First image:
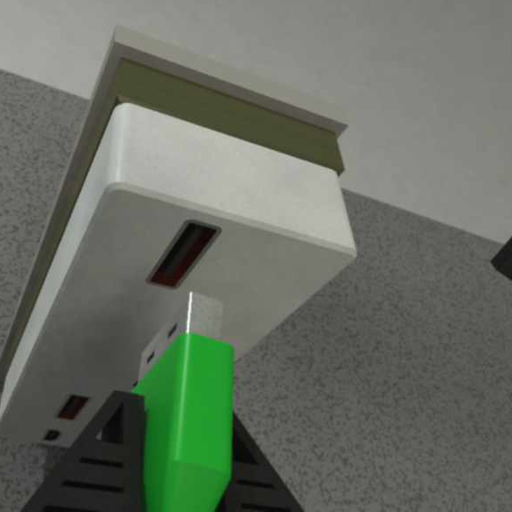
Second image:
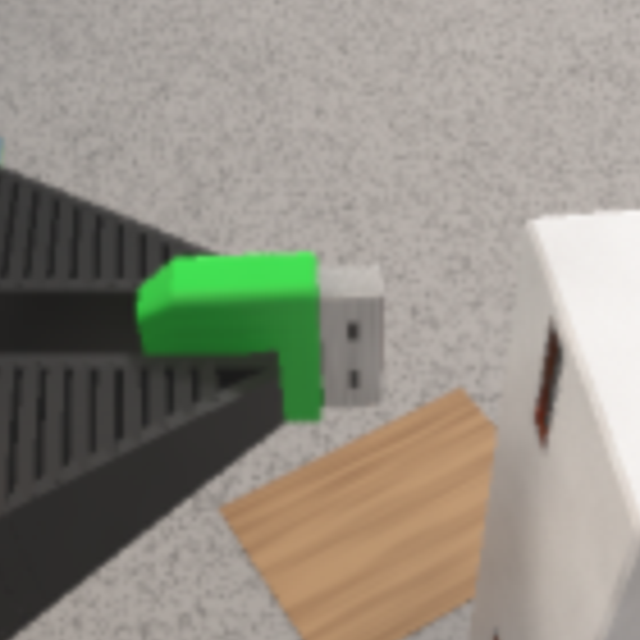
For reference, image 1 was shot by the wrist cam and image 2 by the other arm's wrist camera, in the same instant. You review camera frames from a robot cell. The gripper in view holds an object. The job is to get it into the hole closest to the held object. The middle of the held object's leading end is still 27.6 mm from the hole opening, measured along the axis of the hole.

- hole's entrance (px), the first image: [181, 257]
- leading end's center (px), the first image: [179, 329]
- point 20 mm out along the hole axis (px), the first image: [181, 327]
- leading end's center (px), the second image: [382, 338]
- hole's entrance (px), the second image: [547, 389]
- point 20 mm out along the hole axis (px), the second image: [432, 403]
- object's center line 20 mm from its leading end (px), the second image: [257, 343]
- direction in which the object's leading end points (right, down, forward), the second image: [1.00, -0.04, 0.07]
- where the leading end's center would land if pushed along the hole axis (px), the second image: [547, 319]
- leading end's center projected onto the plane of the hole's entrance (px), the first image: [179, 224]

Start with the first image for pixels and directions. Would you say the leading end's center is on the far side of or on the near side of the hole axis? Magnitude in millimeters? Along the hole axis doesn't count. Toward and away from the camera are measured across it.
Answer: near side, 13 mm

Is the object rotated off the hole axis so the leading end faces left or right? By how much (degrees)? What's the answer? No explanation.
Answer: right, 5°

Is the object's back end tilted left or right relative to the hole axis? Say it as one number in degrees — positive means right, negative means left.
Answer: -5

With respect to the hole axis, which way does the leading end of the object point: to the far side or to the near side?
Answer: far side

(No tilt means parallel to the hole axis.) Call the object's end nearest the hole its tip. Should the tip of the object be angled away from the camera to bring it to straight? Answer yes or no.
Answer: no

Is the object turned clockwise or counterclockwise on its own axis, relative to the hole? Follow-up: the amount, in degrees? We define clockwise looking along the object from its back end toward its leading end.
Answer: 0°

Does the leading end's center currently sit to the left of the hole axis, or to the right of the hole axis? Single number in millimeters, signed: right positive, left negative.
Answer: 0
